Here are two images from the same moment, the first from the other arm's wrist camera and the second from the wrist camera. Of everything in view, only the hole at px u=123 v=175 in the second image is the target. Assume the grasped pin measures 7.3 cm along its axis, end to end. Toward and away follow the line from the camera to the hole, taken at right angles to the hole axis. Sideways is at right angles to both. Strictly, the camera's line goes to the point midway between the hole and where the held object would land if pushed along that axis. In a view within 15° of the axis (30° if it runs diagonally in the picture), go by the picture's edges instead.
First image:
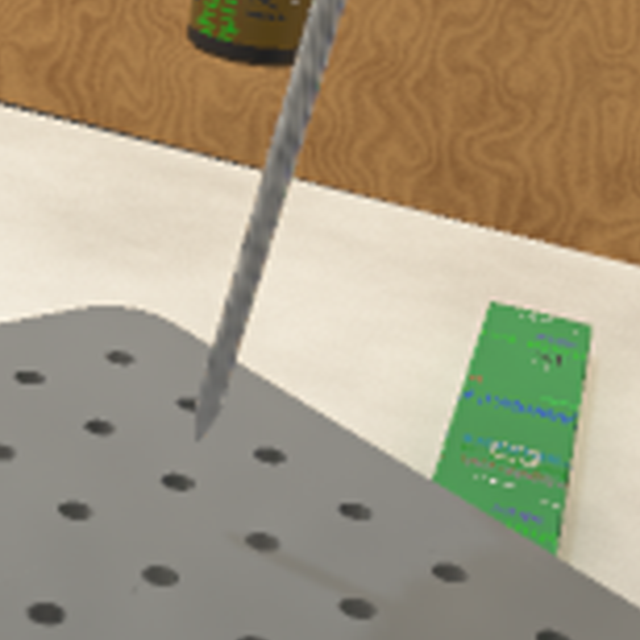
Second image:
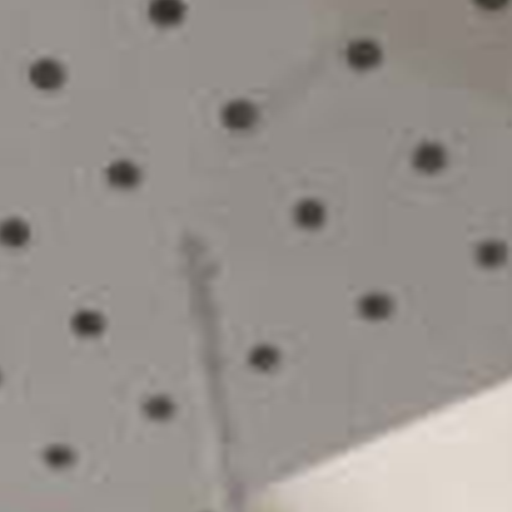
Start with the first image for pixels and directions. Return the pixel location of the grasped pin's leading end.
[197, 440]
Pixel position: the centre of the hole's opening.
[177, 482]
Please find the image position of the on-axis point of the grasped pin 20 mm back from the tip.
[256, 244]
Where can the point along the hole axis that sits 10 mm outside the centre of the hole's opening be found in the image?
[193, 387]
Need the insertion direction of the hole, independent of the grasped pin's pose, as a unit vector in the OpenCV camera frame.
[-0.14, 0.84, 0.52]
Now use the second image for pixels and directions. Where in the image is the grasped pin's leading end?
[189, 230]
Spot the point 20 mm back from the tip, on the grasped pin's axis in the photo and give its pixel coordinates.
[208, 363]
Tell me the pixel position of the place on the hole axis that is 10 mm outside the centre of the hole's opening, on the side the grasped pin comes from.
[110, 241]
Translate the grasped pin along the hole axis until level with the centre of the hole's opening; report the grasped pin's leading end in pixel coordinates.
[197, 178]
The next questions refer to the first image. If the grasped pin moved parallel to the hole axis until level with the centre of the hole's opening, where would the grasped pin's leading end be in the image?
[185, 517]
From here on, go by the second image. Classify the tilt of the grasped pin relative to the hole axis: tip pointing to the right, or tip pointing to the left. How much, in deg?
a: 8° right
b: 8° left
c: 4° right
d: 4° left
b
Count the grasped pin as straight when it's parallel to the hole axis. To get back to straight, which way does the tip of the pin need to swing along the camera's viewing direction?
Toward the camera
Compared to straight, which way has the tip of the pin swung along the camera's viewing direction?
Away from the camera
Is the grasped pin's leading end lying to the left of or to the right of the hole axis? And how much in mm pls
6 mm right
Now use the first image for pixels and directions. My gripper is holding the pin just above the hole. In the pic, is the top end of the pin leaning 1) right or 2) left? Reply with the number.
1
